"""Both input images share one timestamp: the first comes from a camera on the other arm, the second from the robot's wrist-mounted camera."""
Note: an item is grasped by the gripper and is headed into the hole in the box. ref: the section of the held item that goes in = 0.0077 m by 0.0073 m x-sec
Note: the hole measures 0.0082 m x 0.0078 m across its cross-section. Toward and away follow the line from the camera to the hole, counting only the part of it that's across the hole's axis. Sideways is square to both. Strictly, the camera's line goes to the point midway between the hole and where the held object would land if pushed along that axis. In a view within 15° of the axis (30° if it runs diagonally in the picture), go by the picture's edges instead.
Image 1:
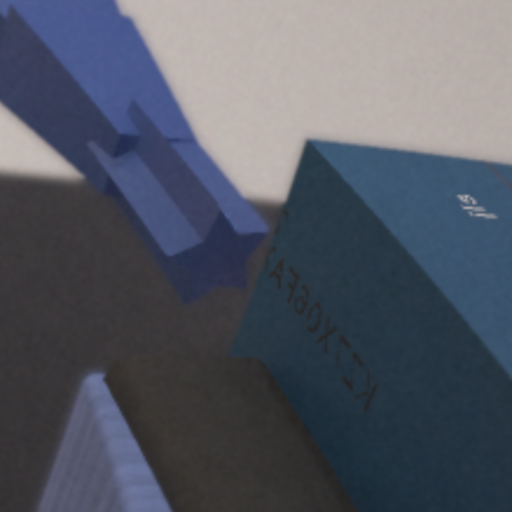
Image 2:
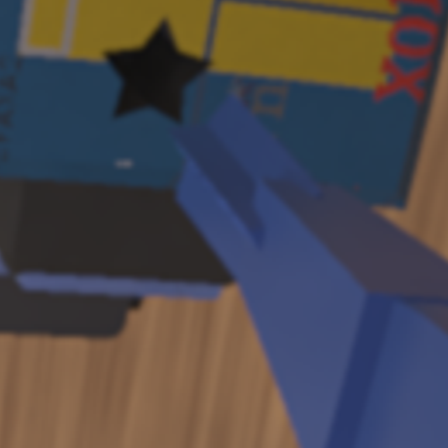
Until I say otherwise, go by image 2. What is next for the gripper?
It's lined up and straight, so slide it straight in.
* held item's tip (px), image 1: [219, 259]
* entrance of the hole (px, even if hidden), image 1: [309, 387]
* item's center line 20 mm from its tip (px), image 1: [107, 112]
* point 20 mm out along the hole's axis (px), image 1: [177, 201]
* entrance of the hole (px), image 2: [155, 75]
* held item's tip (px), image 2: [219, 150]
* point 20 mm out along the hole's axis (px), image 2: [258, 199]
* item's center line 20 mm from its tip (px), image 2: [341, 302]
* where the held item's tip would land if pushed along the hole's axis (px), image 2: [155, 74]
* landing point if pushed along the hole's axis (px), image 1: [308, 387]
